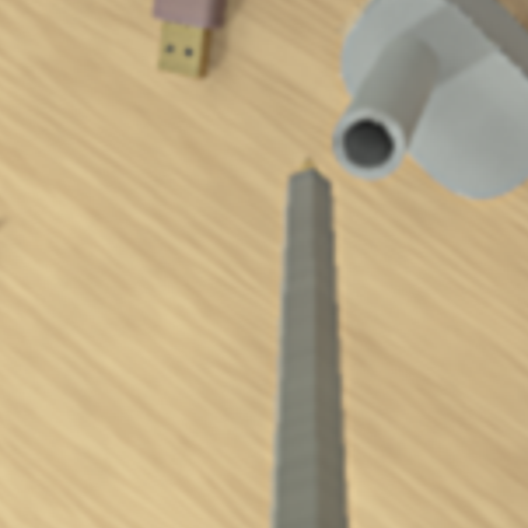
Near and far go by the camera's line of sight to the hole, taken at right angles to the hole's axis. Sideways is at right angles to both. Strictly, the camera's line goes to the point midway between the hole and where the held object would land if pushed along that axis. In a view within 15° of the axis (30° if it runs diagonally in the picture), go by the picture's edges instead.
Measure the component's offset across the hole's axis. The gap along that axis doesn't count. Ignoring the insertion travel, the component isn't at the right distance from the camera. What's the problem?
It's too far from the camera.
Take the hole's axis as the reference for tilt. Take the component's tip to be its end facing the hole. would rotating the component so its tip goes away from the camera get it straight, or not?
no
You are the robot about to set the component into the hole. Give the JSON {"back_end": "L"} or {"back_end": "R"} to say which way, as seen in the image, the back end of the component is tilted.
{"back_end": "R"}
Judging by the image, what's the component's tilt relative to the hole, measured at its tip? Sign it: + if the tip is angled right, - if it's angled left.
-10.0°
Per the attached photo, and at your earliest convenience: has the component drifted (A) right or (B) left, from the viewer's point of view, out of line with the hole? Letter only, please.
B
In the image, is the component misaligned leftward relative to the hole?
Yes
